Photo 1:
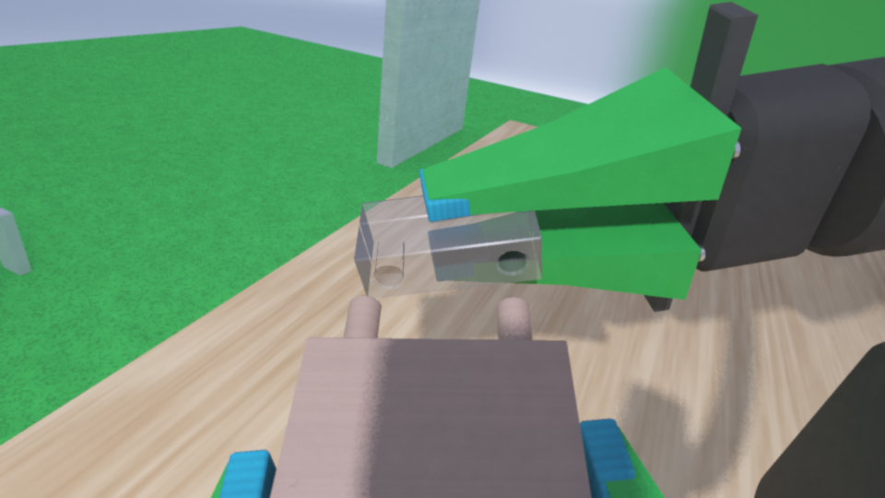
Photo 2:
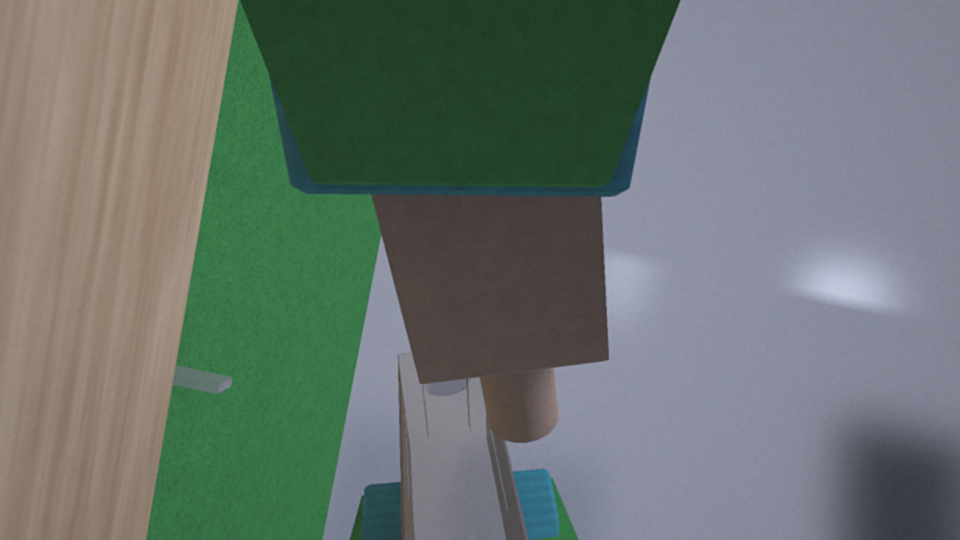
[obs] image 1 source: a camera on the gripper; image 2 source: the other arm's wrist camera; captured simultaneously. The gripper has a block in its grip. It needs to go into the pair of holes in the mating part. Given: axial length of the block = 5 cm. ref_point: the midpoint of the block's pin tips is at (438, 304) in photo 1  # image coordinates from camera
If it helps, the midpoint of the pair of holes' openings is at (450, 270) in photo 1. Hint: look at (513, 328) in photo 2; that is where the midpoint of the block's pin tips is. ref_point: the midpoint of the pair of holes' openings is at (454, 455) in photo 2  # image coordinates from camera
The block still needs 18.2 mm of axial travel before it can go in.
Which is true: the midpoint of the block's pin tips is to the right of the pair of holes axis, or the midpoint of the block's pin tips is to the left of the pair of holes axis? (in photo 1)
left

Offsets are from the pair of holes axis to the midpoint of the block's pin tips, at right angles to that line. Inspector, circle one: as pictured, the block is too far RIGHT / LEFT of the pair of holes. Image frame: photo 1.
Left

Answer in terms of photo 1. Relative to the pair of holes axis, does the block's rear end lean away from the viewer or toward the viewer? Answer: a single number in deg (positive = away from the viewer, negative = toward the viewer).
7

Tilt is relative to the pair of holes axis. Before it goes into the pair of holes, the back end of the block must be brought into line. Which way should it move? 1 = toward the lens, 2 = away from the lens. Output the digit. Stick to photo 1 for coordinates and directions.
1

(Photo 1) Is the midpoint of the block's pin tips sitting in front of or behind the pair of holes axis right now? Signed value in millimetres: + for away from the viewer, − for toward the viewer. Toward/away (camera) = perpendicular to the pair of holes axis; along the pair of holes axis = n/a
-8

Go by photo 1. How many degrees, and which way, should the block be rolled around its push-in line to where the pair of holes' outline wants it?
7° counterclockwise.

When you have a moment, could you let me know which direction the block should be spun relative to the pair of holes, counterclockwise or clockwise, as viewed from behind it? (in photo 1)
Counterclockwise
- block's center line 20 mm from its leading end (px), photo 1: (435, 393)
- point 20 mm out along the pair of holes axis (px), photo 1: (454, 334)
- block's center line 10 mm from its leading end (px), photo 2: (502, 254)
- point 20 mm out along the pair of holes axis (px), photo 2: (445, 334)
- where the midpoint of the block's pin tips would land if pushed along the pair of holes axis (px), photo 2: (513, 435)
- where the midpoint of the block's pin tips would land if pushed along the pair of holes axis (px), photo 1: (437, 246)
